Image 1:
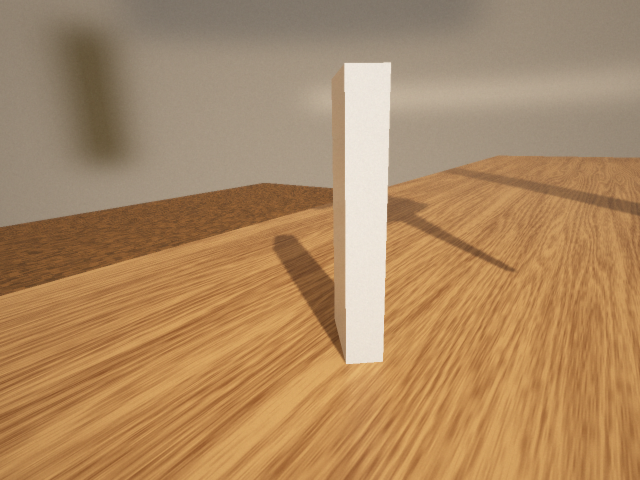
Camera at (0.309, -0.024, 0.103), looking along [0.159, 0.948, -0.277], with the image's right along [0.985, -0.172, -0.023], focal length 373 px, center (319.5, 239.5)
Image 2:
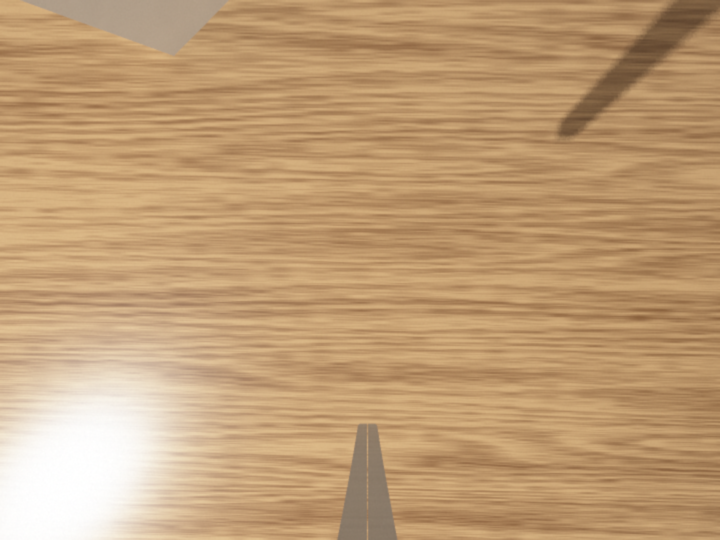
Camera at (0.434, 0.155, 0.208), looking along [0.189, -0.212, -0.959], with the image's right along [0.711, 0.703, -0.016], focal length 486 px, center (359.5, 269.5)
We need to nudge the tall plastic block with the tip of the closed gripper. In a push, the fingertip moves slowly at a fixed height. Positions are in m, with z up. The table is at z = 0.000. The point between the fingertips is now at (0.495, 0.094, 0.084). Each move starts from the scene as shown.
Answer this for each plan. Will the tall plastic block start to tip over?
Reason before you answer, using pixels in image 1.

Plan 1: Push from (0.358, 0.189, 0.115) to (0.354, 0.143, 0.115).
Center of mass: (356, 218)
Path: (342, 108) to (356, 101)
The push is 0.115 m up, and the edge of the base is 0.021 m past the center of mass.
Tipping takes table friction over about 0.2, and most tables have more.
Answer: Yes

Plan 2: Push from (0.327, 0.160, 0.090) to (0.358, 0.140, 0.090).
Center of mass: (356, 218)
Path: (292, 160) to (366, 160)
The push is 0.090 m up, and the edge of the base is 0.010 m past the center of mass.
Tipping takes table friction over about 0.1, and most tables have more.
Answer: Yes
